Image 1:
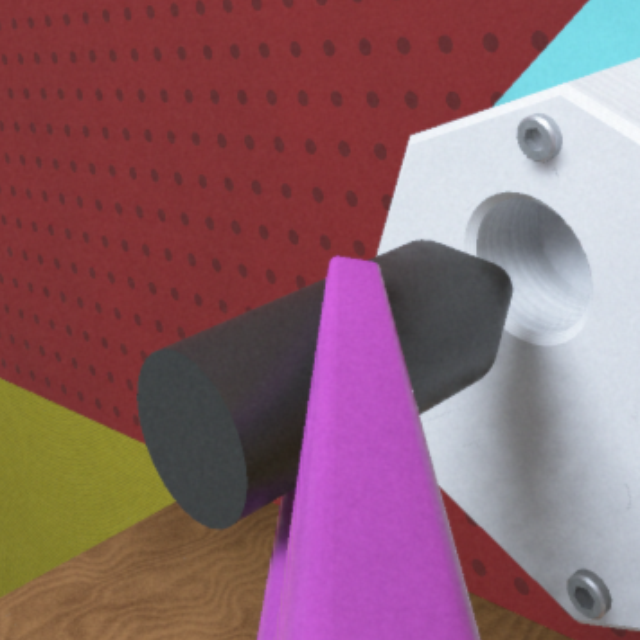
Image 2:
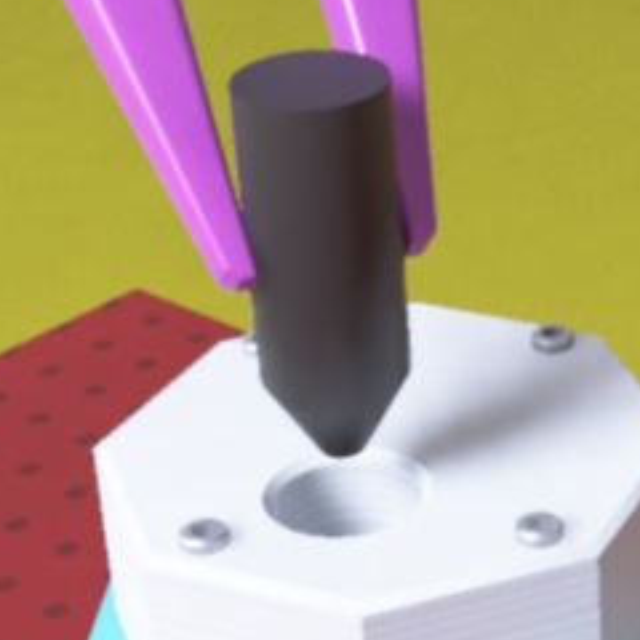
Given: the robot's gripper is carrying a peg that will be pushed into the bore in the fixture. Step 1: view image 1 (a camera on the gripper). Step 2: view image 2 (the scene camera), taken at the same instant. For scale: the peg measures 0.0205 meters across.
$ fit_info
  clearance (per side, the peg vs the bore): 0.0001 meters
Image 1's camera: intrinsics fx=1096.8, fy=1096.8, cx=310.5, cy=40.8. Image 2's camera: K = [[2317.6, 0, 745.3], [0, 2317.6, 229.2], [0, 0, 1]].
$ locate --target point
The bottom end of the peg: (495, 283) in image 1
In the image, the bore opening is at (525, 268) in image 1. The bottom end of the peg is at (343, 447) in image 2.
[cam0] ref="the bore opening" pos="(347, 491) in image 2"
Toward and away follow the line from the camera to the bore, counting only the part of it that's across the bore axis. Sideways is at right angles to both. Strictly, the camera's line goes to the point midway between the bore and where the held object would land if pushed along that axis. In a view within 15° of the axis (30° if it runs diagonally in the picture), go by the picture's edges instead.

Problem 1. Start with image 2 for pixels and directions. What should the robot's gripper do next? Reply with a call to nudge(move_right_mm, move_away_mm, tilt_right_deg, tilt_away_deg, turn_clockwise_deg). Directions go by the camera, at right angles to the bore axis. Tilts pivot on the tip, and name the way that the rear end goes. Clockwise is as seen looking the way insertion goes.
nudge(0.0, 0.0, 0, 0, 0)
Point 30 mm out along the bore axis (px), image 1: (385, 340)
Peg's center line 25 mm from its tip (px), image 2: (328, 285)
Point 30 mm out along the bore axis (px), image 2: (331, 299)
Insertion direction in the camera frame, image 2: [0.00, 0.90, 0.44]
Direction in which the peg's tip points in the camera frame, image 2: [0.00, 0.90, 0.44]
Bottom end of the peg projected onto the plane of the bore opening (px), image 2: (347, 491)
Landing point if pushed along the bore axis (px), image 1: (525, 268)
